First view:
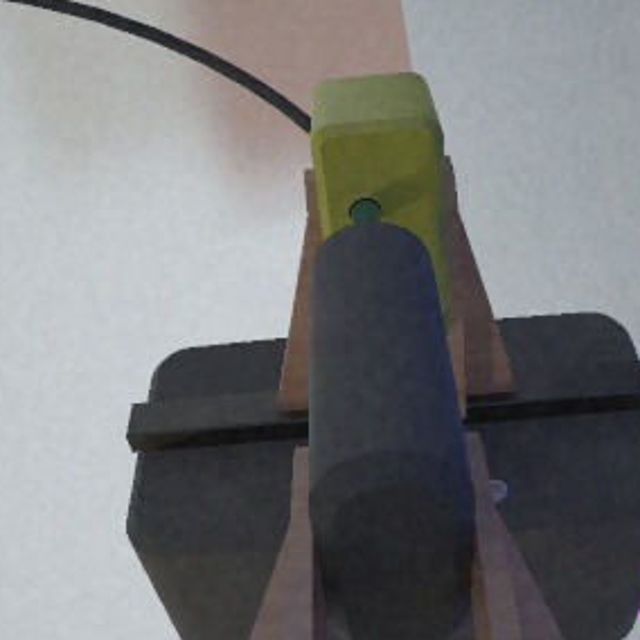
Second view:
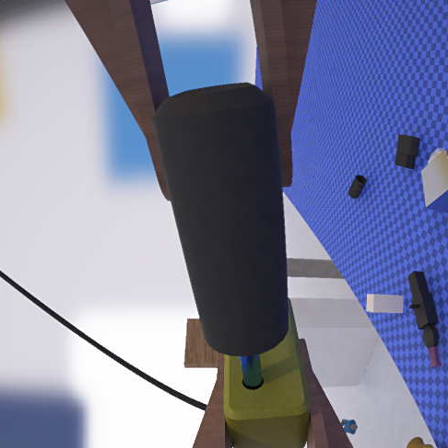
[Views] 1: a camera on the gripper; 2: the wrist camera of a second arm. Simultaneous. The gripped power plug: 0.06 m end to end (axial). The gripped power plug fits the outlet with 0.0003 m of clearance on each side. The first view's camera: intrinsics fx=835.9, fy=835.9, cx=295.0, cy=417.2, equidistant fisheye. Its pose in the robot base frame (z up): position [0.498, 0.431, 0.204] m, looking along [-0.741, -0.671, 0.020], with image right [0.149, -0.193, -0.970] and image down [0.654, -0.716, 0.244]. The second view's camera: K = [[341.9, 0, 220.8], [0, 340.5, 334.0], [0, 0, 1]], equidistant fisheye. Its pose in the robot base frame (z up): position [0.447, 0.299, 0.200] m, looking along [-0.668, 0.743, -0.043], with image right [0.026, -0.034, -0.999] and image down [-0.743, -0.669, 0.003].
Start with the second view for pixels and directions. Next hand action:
It's lined up and straight, so push it straight in.

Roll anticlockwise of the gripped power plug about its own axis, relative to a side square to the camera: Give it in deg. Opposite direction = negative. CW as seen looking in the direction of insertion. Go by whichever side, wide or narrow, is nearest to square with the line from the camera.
-3

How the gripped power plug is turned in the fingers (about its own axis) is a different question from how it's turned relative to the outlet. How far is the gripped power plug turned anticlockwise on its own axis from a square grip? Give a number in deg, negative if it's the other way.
0
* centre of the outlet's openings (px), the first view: [370, 263]
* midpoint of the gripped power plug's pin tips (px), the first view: [370, 263]
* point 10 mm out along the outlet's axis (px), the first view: [374, 301]
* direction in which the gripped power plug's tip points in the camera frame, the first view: [0.02, -0.70, 0.72]
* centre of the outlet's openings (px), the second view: [251, 351]
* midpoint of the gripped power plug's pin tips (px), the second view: [251, 350]
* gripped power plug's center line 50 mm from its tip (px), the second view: [222, 143]
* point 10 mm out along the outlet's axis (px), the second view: [247, 321]
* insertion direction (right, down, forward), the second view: [0.15, 0.72, 0.68]
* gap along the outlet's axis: 0.2 mm
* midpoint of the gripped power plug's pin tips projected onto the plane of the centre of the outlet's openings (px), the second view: [251, 350]
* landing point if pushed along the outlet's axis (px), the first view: [370, 262]
